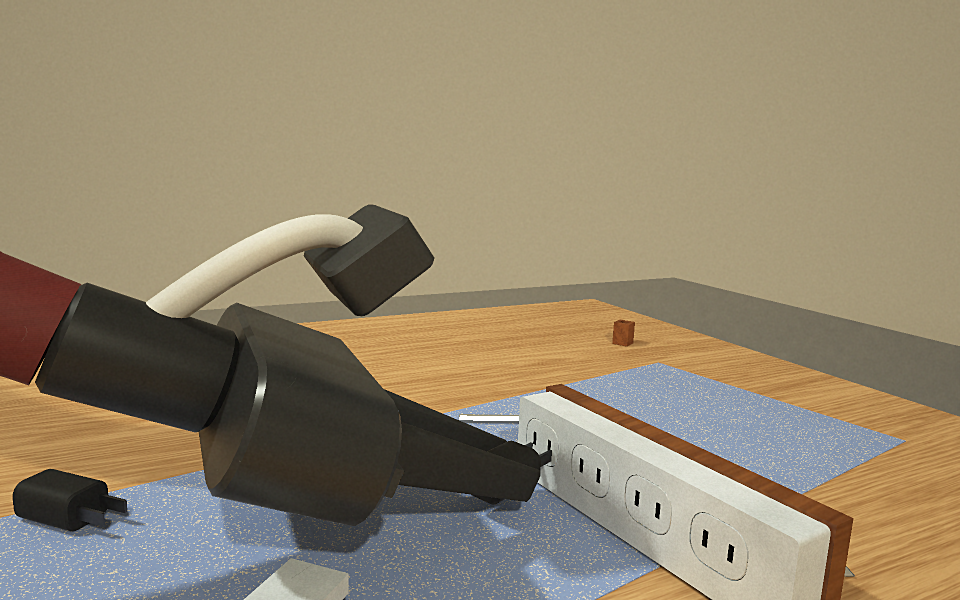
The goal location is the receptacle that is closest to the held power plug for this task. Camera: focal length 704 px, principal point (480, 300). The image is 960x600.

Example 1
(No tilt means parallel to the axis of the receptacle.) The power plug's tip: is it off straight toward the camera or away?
Away, by 14°.
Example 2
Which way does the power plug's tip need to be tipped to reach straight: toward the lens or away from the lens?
Toward the lens, by 14°.
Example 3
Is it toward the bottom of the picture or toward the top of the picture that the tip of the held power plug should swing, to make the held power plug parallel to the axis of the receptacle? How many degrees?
8° down
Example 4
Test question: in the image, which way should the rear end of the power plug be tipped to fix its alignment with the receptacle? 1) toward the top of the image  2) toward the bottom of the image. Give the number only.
1
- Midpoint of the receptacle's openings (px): (541, 442)
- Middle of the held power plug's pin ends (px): (541, 451)
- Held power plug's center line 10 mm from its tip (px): (530, 457)
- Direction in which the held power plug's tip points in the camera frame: [0.66, -0.14, 0.74]
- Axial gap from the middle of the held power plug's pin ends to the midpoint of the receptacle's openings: 2.1 mm
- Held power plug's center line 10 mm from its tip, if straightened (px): (526, 455)
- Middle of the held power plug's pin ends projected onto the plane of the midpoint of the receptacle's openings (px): (544, 450)
